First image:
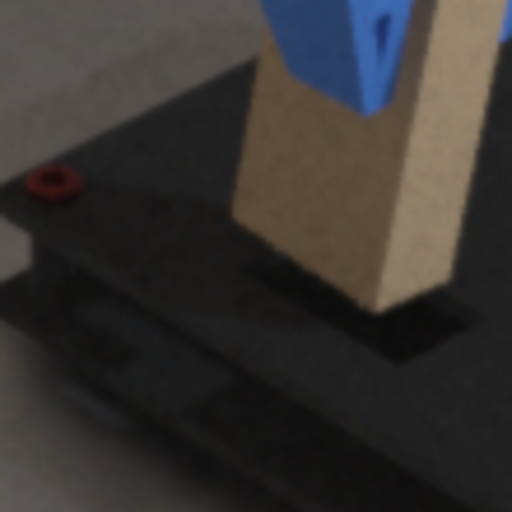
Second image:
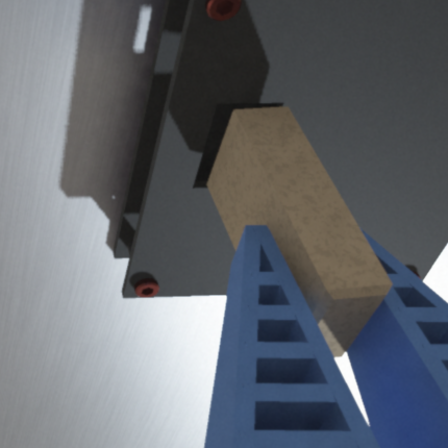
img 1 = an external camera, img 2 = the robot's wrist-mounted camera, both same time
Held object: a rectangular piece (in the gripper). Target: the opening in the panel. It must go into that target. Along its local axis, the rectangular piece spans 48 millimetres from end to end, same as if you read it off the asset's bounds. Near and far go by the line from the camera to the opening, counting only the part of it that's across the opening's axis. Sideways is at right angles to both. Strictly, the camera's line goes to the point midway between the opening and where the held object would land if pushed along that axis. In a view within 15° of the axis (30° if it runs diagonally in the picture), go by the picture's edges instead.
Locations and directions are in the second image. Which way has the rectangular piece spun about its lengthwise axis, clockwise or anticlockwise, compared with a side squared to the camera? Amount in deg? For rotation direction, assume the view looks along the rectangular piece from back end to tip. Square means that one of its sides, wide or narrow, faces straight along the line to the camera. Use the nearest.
33 degrees clockwise

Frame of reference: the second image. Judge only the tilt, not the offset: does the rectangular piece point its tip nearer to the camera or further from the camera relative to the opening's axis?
nearer

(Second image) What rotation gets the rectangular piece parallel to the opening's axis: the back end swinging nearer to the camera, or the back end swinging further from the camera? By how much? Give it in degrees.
4 degrees nearer
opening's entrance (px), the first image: [360, 292]
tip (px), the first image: [337, 256]
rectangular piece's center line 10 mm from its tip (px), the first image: [352, 181]
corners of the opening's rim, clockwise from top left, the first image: [234, 268], [324, 221], [488, 317], [398, 367]
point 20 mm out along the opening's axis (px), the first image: [375, 142]
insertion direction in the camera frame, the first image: [0.00, 0.74, 0.67]
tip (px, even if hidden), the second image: [243, 143]
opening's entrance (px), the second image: [236, 147]
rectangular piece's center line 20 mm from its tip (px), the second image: [278, 212]
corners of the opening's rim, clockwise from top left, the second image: [217, 103], [284, 102], [252, 187], [192, 188]
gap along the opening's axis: 3.0 mm
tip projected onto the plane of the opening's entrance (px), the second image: [239, 134]
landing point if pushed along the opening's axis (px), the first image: [335, 278]

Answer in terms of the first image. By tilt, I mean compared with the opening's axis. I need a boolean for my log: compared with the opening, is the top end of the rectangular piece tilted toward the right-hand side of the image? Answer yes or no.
yes

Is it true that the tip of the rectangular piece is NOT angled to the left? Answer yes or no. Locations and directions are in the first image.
no

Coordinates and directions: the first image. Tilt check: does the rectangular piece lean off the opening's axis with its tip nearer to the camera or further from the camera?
nearer
